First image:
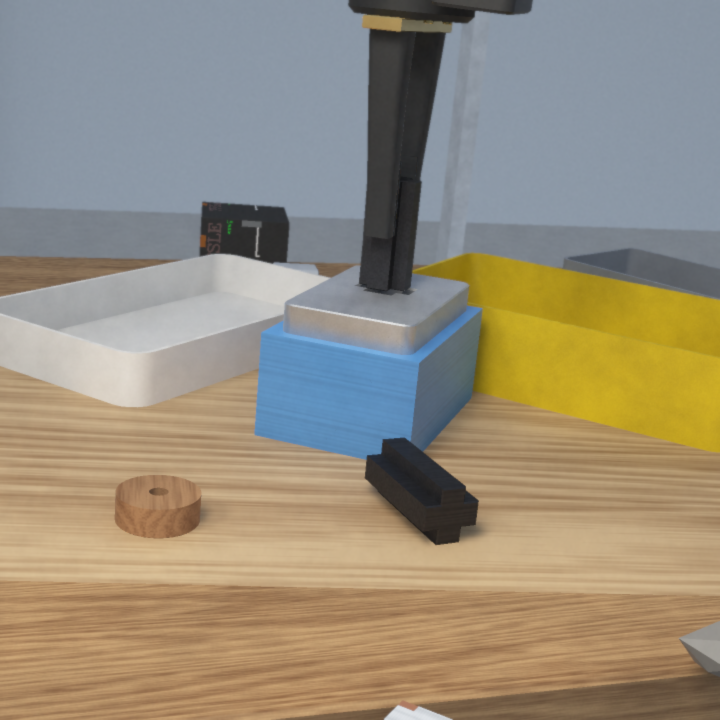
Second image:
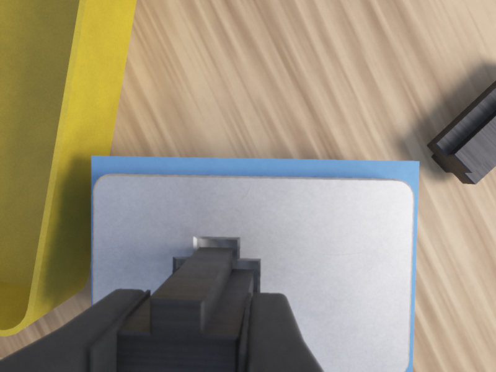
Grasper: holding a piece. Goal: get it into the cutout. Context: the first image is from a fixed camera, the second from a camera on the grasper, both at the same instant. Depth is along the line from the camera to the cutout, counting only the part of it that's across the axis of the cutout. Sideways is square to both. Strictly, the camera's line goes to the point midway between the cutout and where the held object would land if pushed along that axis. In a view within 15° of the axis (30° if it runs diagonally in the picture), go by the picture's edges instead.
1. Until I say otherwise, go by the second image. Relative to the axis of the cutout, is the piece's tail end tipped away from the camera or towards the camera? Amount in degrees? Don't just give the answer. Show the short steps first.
If it were straight, the piece would be seen about 17° from end-on
It's seen about 18° from end-on
Its tail end leans 18 - 17 = 1° away from the camera, so its leading end points towards the camera
Answer: away, 1°

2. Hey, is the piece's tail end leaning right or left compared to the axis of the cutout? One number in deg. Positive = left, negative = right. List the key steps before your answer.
Leading end at [215, 284]
50 mm back along its center line: [183, 345]
If it were straight, that would be at [190, 344]
The difference has a component of 5.6 px left
At about 4.46 px/mm, that's 5.6 / 4.46 = 1.3 mm
Its tail end leans asin(1.3 / 50) = 1° that way, so its leading end points right
Answer: 1

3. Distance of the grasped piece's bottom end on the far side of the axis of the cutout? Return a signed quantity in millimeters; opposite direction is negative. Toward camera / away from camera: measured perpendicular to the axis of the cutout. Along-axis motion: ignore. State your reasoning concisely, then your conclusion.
The second image: leading end at [215, 284], cutout at [216, 280]
The first image: leading end at [384, 286], cutout at [386, 287]
Let g be the gap along the axis, d the offset away from the second image's camera, and s the offset to the right in the second image
s ≈ 0.3 mm
In the second image it looks 1.1 mm out along the axis: 0.28 g + 0.96 d = 1.1
In the first image it looks 0.6 mm out along the axis: 0.97 g + 0.15 d - 0.18 s = 0.6
Solving: g = 0.5 mm, d = 1.0 mm
Answer: 1.0
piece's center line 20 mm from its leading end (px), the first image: [388, 249]
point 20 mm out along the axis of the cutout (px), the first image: [390, 250]
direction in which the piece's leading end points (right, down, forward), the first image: [-0.09, 0.96, 0.26]
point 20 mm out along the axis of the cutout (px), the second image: [208, 298]
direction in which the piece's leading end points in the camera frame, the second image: [0.07, -0.05, 1.00]
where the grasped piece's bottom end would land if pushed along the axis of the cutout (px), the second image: [216, 283]
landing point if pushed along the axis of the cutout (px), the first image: [384, 287]

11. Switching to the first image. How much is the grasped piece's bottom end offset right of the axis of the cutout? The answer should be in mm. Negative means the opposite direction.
-1.0

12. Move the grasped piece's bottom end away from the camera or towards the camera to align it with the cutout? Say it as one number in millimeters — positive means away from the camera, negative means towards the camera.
-0.4
